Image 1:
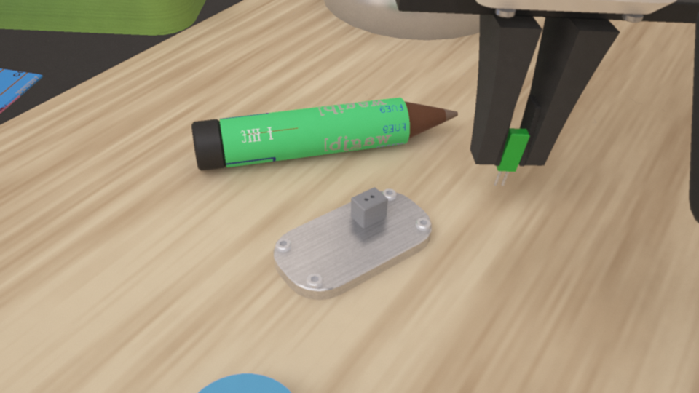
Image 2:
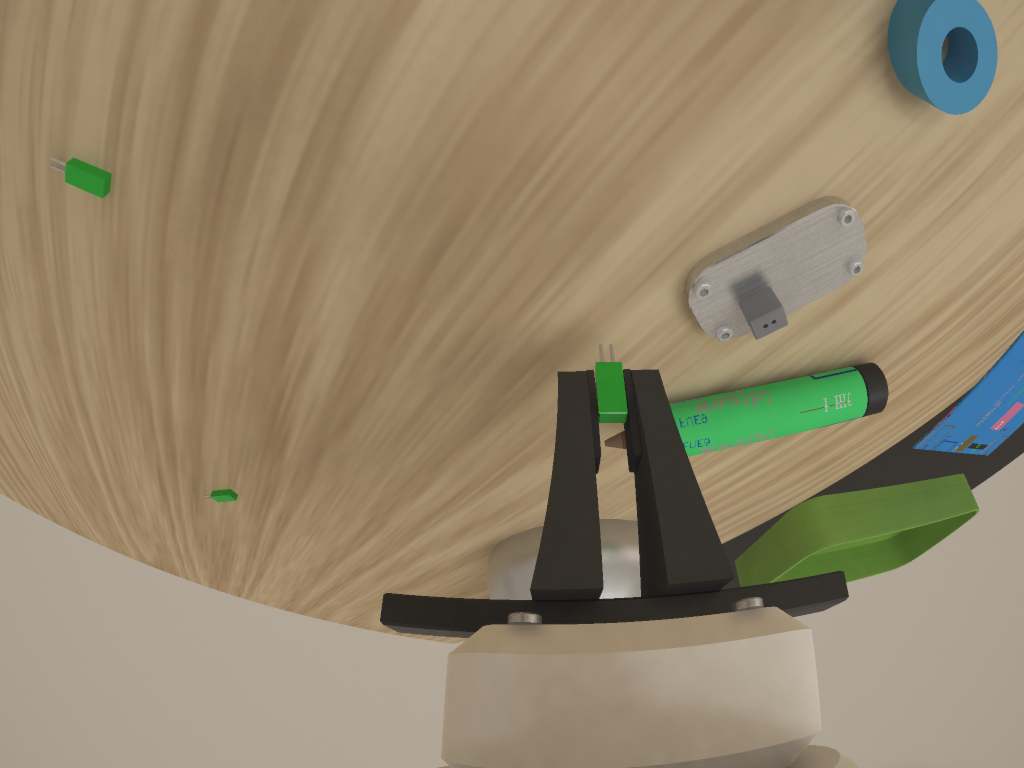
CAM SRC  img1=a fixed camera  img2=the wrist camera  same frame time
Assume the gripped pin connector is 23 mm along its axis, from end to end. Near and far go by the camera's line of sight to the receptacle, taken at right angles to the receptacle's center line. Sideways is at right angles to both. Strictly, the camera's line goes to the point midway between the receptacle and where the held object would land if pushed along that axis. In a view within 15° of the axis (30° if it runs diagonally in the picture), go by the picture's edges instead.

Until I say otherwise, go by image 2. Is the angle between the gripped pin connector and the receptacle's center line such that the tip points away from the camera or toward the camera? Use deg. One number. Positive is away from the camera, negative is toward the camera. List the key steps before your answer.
Tip at (606, 345)
20 mm back along its center line: (611, 407)
If it were straight, that would be at (619, 410)
The difference has a component of 4.9 px toward the camera
At about 2.96 px/mm, that's 4.9 / 2.96 = 1.7 mm
Its back end leans asin(1.7 / 20) = 5° that way, so its tip points away from the camera
Answer: 5
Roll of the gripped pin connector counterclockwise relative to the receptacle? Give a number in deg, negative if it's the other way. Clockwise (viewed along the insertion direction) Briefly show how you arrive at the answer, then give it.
Across its tip, its midline runs from (599, 345) to (613, 345)
Matched to the receptacle, that would run from (599, 348) to (612, 342)
So it's rolled about 32° clockwise
Answer: -32
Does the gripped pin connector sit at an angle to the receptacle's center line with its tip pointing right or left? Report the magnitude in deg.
right, 3 deg
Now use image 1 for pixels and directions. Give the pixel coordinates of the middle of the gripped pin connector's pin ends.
(499, 184)
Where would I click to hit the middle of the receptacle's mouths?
(369, 197)
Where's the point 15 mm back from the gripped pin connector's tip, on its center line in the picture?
(511, 151)
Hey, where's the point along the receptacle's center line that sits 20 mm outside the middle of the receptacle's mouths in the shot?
(372, 149)
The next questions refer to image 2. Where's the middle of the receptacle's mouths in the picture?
(769, 324)
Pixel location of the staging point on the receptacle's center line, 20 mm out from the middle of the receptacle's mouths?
(800, 382)
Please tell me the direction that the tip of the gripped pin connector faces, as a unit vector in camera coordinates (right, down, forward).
[0.08, -0.72, 0.69]
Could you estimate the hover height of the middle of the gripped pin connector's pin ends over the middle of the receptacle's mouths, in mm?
1.4 mm
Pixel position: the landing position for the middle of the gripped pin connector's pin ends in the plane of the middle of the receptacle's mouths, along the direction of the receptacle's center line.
(605, 341)
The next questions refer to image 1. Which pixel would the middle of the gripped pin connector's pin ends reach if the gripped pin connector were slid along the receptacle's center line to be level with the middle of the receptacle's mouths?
(498, 187)
